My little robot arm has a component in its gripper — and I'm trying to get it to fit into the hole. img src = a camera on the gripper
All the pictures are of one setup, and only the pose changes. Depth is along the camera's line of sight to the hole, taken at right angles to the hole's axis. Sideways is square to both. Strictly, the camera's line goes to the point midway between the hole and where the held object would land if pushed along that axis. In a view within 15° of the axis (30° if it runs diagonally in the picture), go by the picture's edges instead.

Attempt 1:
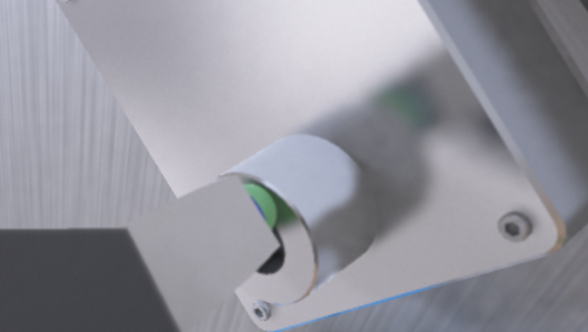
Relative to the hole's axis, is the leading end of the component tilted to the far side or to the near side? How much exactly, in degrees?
0 deg
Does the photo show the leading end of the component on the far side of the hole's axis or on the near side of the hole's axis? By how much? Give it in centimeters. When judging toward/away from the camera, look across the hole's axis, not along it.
0.56 cm to the near side
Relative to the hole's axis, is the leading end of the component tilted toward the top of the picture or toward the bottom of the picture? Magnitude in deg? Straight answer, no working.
0 deg
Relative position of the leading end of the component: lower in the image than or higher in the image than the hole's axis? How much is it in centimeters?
0.43 cm higher
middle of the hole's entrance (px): [254, 241]
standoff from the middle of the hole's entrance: 0.02 cm

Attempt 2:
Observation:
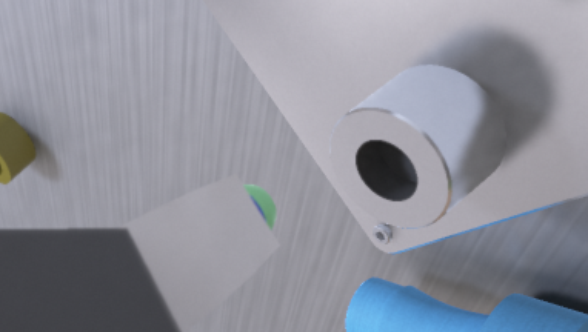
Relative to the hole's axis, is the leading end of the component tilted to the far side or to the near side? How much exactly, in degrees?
7 deg to the far side
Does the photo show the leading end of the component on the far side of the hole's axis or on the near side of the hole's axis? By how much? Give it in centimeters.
0.56 cm to the near side
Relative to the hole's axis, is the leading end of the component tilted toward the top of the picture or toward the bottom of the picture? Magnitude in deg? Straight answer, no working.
3 deg down
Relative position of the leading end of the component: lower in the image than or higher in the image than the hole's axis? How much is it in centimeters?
0.82 cm higher
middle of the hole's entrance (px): [385, 170]
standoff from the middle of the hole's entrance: 2.76 cm

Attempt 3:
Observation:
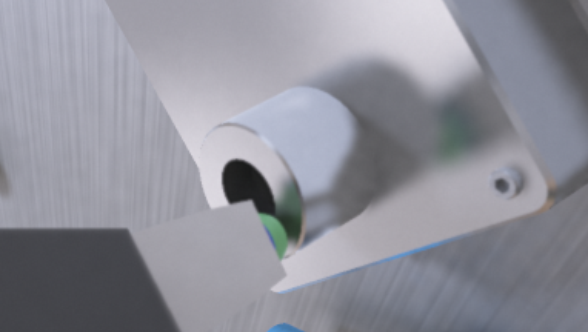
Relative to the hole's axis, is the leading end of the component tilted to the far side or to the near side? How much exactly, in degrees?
6 deg to the far side
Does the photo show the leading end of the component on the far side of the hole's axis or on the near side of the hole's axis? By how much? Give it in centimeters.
0.21 cm to the near side
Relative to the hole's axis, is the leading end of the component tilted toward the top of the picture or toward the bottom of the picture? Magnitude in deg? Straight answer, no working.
4 deg down
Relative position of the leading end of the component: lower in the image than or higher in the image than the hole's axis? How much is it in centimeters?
0.75 cm lower
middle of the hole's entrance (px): [247, 194]
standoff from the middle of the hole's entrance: 0.19 cm

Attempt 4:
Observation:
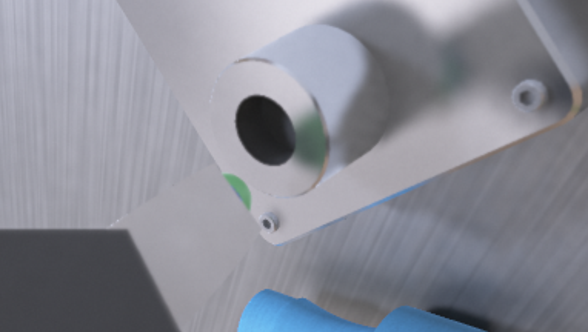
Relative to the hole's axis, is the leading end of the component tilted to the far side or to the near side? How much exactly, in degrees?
5 deg to the far side
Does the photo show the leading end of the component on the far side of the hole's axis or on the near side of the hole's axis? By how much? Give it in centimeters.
0.39 cm to the far side
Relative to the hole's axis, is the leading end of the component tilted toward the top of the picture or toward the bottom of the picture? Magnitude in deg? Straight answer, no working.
6 deg up
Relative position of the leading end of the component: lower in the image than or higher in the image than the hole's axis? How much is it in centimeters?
0.58 cm lower
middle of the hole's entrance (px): [264, 131]
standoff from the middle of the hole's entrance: 0.88 cm

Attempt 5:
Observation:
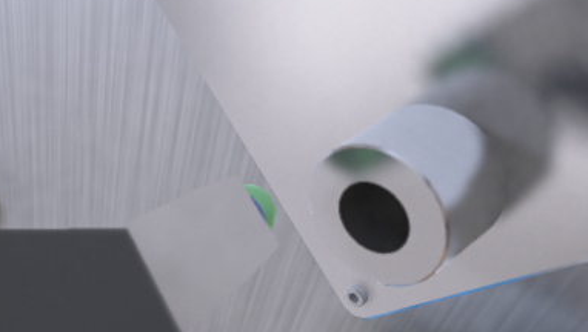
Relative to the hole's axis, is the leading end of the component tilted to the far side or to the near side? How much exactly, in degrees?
0 deg
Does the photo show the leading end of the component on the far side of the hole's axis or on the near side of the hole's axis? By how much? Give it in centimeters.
0.72 cm to the far side
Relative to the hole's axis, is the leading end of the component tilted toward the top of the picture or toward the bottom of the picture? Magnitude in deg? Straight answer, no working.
0 deg
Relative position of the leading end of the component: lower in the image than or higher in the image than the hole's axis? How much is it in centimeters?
1.13 cm higher
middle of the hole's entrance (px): [373, 218]
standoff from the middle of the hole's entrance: 1.02 cm

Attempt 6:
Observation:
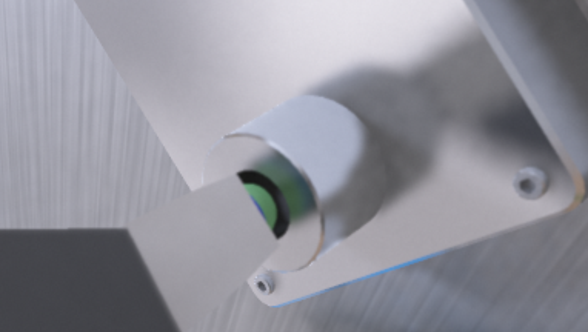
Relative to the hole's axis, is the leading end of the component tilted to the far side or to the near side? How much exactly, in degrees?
0 deg
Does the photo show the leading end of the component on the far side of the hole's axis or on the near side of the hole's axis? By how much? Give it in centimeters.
0.00 cm
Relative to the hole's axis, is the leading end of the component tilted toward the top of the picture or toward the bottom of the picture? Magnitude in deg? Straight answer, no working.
0 deg
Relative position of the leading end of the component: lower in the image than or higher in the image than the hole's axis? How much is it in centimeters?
0.00 cm
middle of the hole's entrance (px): [258, 205]
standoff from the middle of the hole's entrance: 0.02 cm

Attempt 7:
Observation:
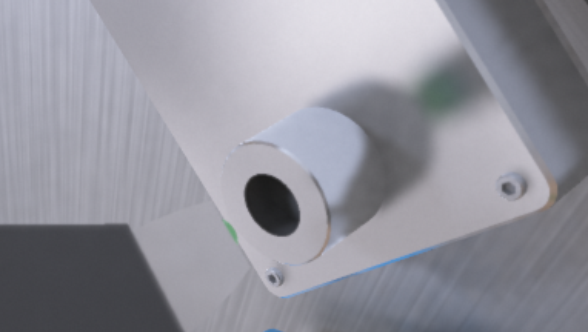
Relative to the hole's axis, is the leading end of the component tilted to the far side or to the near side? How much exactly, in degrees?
15 deg to the far side
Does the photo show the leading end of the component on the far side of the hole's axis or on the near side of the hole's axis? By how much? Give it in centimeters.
0.05 cm to the near side
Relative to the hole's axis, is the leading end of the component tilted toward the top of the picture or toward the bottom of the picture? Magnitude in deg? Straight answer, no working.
0 deg
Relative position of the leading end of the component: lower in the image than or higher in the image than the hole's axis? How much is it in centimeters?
0.03 cm higher
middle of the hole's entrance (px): [271, 205]
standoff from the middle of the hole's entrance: 1.35 cm

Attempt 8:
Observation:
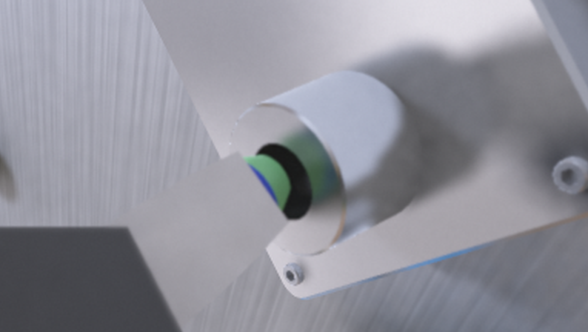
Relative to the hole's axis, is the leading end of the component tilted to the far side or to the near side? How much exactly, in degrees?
4 deg to the near side
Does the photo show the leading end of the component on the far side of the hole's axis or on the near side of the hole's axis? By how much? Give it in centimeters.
0.06 cm to the far side
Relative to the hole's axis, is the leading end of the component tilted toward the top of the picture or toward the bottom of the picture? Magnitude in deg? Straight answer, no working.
10 deg up
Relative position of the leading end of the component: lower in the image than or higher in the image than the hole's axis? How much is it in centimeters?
0.14 cm higher
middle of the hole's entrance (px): [281, 182]
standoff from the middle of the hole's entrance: 0.08 cm
